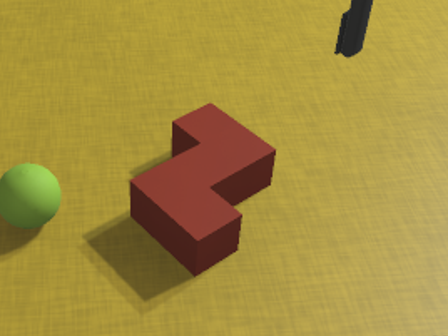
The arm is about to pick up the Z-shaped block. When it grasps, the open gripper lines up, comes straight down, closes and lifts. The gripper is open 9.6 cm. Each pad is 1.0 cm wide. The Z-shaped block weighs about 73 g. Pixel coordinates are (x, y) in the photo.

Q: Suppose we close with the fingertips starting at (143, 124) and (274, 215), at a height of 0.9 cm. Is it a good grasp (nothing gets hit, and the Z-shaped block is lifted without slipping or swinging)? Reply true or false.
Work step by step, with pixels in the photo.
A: Way in: clear.
The fingers overlap it by 1.5 cm from their tips.
Width at the pads: 5.0 cm
Once gripped, the pads press on it head-on.
Weight: about 73 g
Center of mass: (203, 182), 1.7 cm horizontally from the middle of where it's gripped
The pads can hold that.
Answer: true
